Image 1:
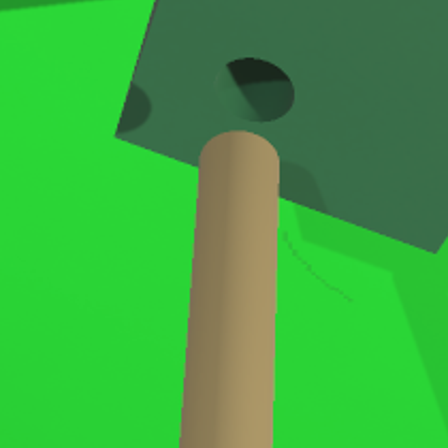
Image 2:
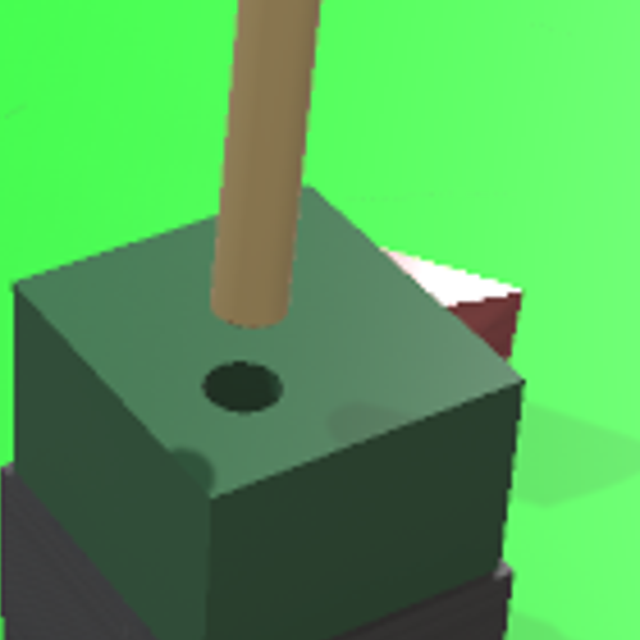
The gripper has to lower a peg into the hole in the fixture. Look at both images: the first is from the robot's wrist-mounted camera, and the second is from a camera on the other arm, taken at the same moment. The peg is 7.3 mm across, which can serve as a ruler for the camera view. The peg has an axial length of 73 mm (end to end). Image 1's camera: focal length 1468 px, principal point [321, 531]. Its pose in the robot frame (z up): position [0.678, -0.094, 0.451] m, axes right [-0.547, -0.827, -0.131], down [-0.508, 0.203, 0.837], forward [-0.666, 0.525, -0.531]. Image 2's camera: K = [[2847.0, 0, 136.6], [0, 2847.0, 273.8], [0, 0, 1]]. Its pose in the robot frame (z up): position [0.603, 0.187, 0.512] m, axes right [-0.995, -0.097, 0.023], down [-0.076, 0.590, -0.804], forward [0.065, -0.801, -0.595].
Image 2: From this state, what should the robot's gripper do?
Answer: Tilt the peg's tail end 2° to the left and 8° nearer to the camera, pivoting on its leading end. Then push it straight in.
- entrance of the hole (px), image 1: [254, 90]
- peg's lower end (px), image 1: [239, 160]
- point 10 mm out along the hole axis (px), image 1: [237, 164]
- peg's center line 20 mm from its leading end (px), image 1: [231, 319]
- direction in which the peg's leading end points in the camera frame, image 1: [0.00, -0.82, 0.58]
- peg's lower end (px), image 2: [248, 310]
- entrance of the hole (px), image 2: [242, 387]
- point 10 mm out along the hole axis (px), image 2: [247, 303]
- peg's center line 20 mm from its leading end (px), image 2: [268, 116]
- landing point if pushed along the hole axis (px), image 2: [244, 387]
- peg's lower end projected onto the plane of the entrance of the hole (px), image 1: [255, 92]
